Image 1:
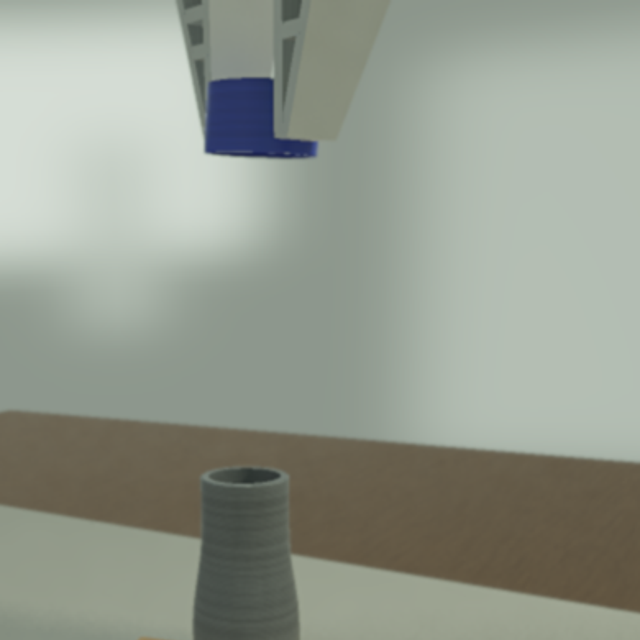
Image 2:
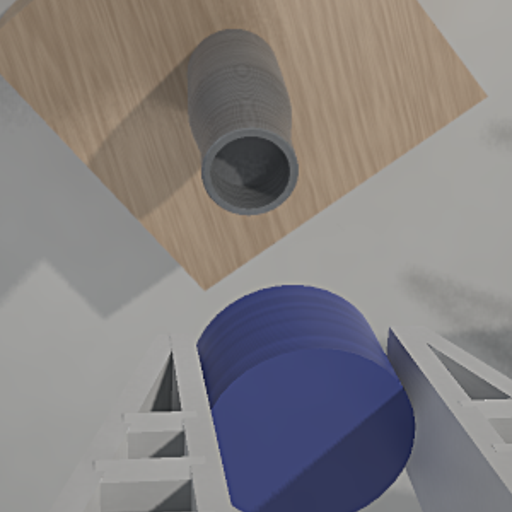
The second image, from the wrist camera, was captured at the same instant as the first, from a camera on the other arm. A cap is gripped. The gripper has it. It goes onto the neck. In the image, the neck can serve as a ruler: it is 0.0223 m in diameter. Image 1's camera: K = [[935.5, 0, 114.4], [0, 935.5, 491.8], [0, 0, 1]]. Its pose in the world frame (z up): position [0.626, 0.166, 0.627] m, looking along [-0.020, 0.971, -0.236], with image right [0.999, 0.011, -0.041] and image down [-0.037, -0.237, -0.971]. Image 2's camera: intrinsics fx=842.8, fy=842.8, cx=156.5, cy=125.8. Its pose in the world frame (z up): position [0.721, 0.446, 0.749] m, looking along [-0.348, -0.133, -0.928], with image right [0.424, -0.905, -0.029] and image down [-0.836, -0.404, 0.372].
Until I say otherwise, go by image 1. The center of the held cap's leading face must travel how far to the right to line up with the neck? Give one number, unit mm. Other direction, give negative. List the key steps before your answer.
Leading end at (259, 155), neck at (244, 475)
Gap along the axis ≈ 76.8 mm
Pushed straight on, it lands at (261, 472)
Its miss has a component of 16.5 px to the right
Scale that way ≈ 3.97 px/mm
Offset = 16.5 / 3.97 = 4.2 mm
Final answer: -4.2
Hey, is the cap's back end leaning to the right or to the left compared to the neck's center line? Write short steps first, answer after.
Leading end at (259, 155)
10 mm back along its center line: (263, 110)
If it were straight, that would be at (259, 110)
The difference has a component of 3.8 px to the right
At about 4.34 px/mm, that's 3.8 / 4.34 = 0.9 mm
Its back end leans asin(0.9 / 10) = 5° that way, so its leading end points to the left
Final answer: Right
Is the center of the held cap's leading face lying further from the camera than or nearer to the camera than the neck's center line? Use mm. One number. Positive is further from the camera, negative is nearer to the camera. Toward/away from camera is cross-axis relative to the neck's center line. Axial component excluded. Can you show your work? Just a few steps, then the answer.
Image 1: leading end at (259, 155), neck at (244, 475)
Image 2: leading end at (284, 367), neck at (250, 173)
Let g be the gap along the axis, d the offset away from image 1's camera, and s the offset to the right in image 1
s ≈ 4.2 mm
In image 1 it looks 75.7 mm out along the axis: 0.97 g + 0.22 d = 75.7
In image 2 it looks 27.8 mm out along the axis: 0.43 g - 0.62 d - 0.65 s = 27.8
Solving: g = 77.1 mm, d = 4.2 mm
Final answer: +4.2
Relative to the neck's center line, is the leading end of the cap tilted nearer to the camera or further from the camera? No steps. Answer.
Further
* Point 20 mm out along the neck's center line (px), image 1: (243, 396)
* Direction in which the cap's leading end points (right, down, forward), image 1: [-0.04, 0.96, 0.29]
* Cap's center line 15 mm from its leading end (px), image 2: (308, 438)
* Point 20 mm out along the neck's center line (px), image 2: (257, 214)
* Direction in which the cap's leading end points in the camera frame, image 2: [-0.06, -0.33, 0.94]
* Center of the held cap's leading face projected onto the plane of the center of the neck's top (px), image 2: (246, 150)
